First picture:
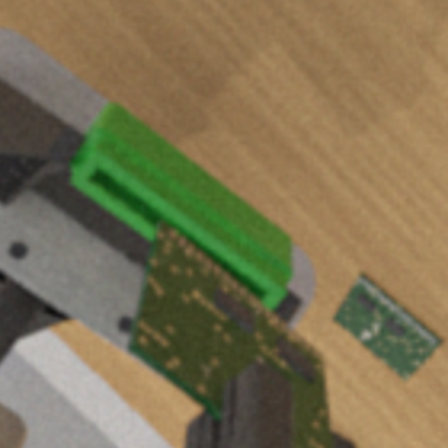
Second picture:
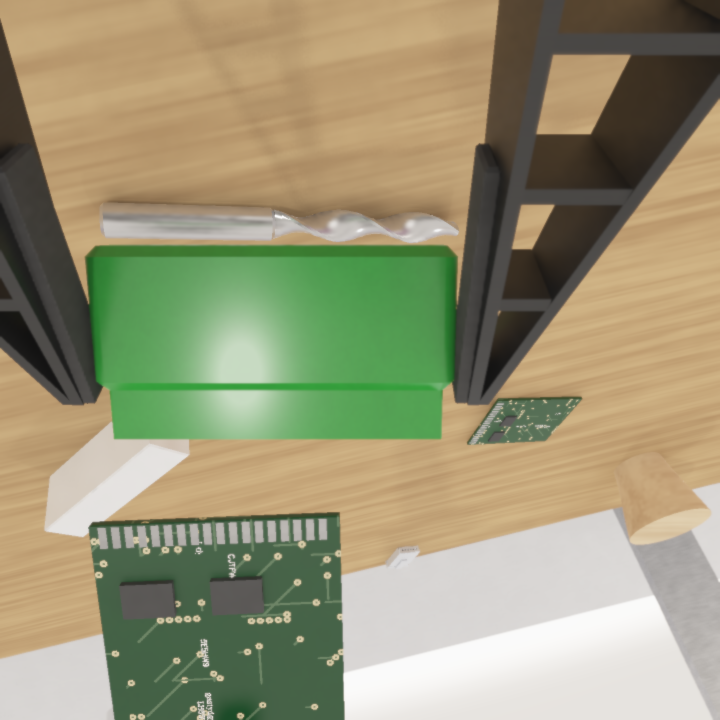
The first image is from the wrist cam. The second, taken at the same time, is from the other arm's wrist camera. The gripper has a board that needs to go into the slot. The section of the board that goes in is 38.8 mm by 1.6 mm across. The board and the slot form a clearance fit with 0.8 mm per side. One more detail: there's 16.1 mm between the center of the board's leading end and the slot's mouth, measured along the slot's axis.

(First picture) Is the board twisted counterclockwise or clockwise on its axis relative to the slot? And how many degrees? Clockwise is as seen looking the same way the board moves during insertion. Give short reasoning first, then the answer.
Across its leading end, its midline runs from [159, 223] to [320, 357]
Matched to the slot, that would run from [155, 227] to [324, 353]
So it's rolled about 3° clockwise
Answer: Clockwise, 3 deg

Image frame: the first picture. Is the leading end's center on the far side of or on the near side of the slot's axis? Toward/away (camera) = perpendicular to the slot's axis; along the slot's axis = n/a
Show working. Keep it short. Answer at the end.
The first picture: leading end at [242, 292], slot at [182, 238]
The second picture: leading end at [216, 518], slot at [281, 430]
Let g be the gap along the axis, d the offset away from the first picture's camera, and s the offset to the right in the first picture
s ≈ 12.2 mm
In the first picture it looks 7.2 mm out along the axis: 0.41 g + 0.91 d - 0.07 s = 7.2
In the second picture it looks 13.3 mm out along the axis: 0.95 g + 0.24 d - 0.2 s = 13.3
Solving: g = 16.2 mm, d = 1.6 mm
Answer: Far side

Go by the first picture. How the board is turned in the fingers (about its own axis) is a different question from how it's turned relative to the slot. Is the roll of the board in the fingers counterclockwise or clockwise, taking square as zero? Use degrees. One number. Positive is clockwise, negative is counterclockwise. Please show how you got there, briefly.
Across its leading end, its midline runs from [159, 223] to [320, 357]
Square in the fingers, that would run from [159, 223] to [320, 357]
So it's rolled about 0°
Answer: 0

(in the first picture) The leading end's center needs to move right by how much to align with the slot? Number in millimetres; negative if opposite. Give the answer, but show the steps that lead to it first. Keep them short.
Leading end at [242, 292], slot at [182, 238]
Gap along the axis ≈ 16.1 mm
Pushed straight in, it lands at [245, 255]
Its miss has a component of 64.5 px right
Scale that way ≈ 5.27 px/mm
Offset = 64.5 / 5.27 = 12.2 mm
Answer: -12.2

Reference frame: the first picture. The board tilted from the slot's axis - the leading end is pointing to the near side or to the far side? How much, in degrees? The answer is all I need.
Far side, 2 deg

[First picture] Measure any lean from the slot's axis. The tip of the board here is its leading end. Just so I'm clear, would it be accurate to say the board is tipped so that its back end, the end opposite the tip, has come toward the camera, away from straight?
Yes
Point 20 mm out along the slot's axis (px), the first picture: [173, 284]
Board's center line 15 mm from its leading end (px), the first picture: [241, 329]
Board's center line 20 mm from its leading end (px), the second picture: [225, 628]
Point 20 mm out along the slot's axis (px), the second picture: [285, 557]
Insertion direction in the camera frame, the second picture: [0.00, -0.98, -0.21]
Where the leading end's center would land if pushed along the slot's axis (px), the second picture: [210, 420]

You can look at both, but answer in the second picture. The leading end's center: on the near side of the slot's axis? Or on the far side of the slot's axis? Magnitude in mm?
Far side, 7.1 mm
